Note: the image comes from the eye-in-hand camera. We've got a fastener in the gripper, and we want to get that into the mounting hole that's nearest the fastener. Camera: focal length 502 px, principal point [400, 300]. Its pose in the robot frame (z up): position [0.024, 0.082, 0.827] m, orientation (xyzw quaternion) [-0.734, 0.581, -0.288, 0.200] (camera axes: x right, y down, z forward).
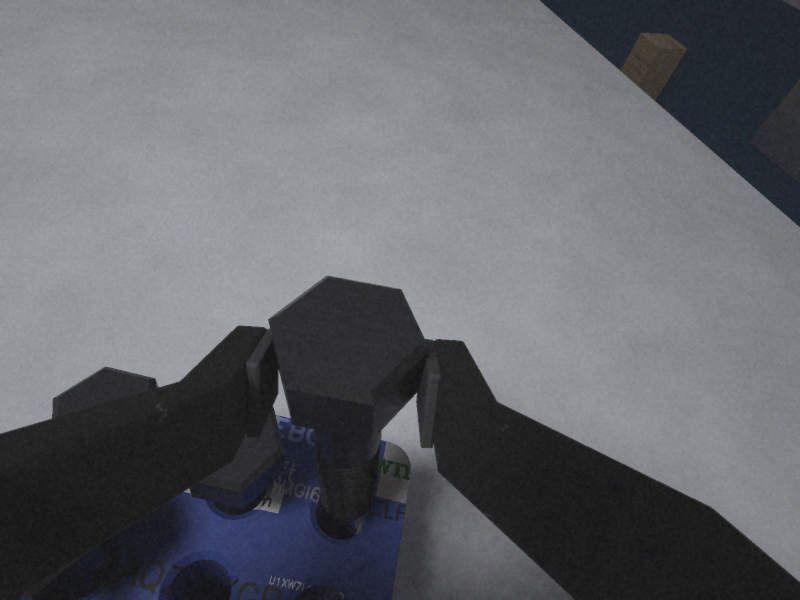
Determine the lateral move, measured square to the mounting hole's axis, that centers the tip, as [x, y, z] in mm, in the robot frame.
[0.4, 0.1, 0.0]

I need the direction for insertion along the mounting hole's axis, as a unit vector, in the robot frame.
[0.00, 0.00, -1.00]

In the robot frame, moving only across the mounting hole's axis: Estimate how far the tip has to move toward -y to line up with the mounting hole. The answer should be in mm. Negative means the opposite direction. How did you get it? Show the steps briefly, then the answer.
Move to the right ≈ -0.1 mm, along [-0.10, -0.99, 0.00]
Move further from the camera ≈ 0.4 mm, along [0.99, -0.10, 0.00]
y: -0.1 × -0.99 + 0.4 × -0.1 = 0.1 mm
So: -0.1

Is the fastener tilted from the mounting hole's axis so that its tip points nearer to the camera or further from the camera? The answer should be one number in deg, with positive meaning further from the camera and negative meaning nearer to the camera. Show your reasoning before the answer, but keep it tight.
If it were straight, the fastener would be seen about 19° from end-on
It's seen about 18° from end-on
Its top leans 19 - 18 = 1° nearer to the camera, so its tip points further from the camera
So: 1

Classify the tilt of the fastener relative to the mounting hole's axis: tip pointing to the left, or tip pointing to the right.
Right

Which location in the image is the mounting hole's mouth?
[342, 509]

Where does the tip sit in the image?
[348, 495]

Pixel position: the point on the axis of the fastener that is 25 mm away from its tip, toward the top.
[348, 463]

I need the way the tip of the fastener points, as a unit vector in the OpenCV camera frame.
[-0.08, 0.63, 0.77]

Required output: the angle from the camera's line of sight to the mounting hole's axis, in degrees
18

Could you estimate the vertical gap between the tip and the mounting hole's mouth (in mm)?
15.3

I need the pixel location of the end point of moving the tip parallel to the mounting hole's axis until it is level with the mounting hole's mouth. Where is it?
[342, 511]

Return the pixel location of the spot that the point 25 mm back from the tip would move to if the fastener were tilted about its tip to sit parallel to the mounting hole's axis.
[358, 463]
